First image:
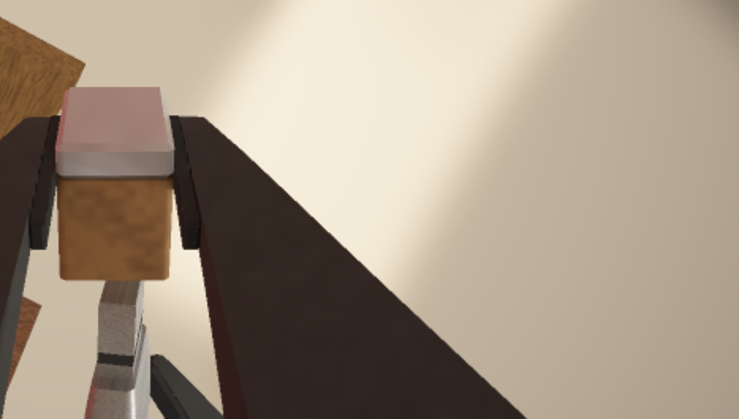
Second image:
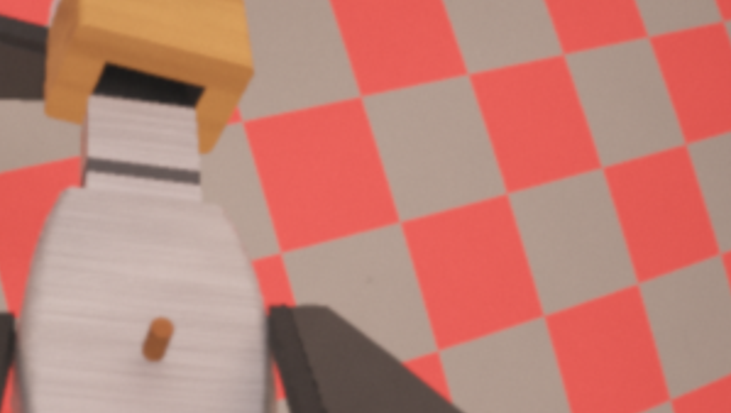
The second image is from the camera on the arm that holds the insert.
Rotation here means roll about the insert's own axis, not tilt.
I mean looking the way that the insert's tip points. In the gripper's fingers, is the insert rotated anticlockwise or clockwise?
clockwise
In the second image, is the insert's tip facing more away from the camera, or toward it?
away
